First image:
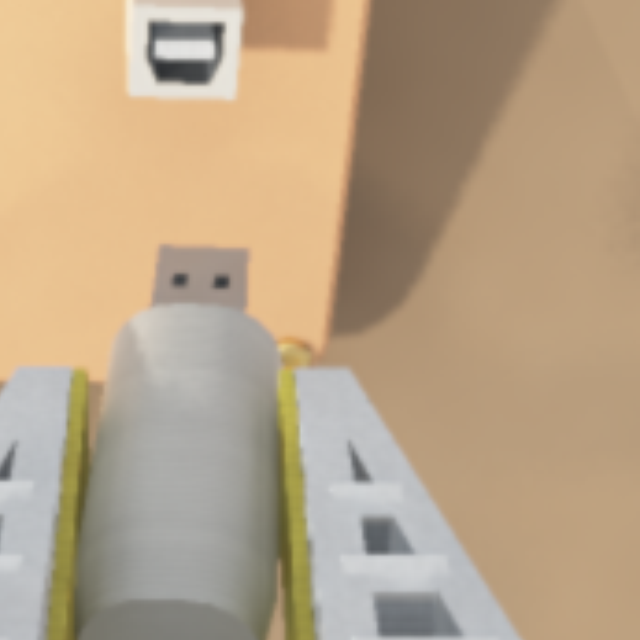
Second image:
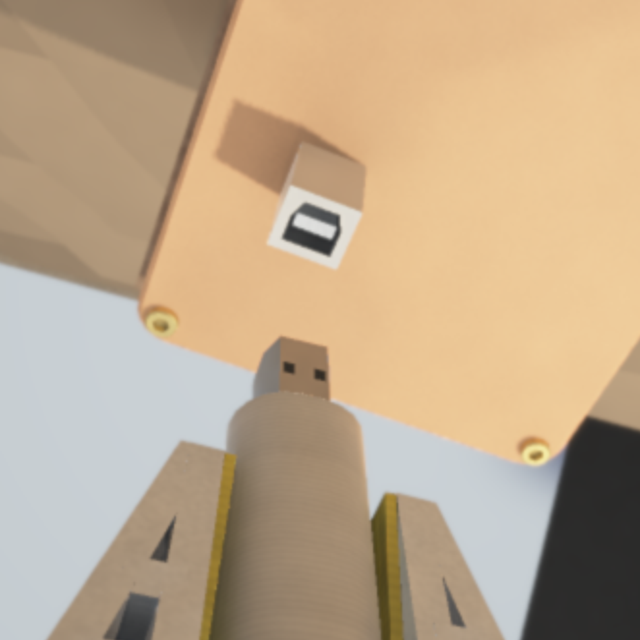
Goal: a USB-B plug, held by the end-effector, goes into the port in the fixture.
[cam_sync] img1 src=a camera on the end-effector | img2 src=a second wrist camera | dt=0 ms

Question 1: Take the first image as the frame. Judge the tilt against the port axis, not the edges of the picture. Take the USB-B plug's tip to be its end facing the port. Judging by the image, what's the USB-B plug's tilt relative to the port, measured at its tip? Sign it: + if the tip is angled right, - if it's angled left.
6°
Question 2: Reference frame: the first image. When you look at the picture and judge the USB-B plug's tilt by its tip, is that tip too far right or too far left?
The tip is too far right.
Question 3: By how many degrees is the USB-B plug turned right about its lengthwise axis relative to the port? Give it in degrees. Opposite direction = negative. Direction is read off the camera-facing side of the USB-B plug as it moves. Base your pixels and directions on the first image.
-3
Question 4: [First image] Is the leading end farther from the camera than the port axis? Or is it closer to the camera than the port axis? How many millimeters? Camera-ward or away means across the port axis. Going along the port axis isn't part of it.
3 mm farther
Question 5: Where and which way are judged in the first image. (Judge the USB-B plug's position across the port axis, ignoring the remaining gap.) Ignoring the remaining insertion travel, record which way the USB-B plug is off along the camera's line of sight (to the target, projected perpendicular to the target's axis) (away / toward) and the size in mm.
Away, 3 mm
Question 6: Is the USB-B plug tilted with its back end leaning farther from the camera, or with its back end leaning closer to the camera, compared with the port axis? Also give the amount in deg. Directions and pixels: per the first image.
1° closer
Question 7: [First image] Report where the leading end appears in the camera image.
[203, 279]
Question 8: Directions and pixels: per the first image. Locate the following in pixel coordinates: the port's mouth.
[184, 53]
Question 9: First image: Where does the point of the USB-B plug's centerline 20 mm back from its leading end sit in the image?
[190, 421]
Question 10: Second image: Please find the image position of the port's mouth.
[314, 228]
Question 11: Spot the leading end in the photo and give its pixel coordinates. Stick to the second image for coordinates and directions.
[294, 363]
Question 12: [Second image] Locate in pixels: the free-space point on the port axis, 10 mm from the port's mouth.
[308, 261]
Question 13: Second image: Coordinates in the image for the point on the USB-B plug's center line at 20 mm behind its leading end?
[294, 491]
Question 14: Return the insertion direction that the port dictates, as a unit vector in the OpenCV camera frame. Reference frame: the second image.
[0.04, -0.52, 0.85]
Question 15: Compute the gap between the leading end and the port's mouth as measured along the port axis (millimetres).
38
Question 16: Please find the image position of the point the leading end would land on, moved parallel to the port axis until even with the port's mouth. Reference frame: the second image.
[321, 213]
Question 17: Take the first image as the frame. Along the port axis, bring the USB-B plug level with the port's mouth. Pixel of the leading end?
[182, 76]
